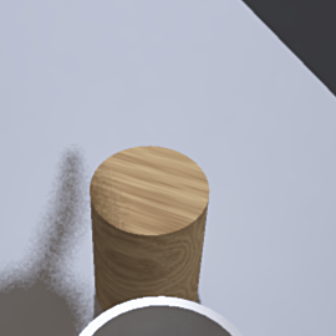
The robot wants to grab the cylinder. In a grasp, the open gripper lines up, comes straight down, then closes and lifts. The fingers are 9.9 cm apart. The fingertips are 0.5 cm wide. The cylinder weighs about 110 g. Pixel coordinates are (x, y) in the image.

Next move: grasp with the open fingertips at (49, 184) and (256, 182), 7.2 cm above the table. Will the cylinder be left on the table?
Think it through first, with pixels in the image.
Way in: clear.
The fingers overlap it by 0.7 cm from their tips.
Width at the pads: 5.3 cm
Once gripped, the pads press on it about 20° from head-on.
Weight: about 110 g
Center of mass: (147, 240), 1.0 cm horizontally from the middle of where it's gripped
The pads can hold that.
Answer: No.
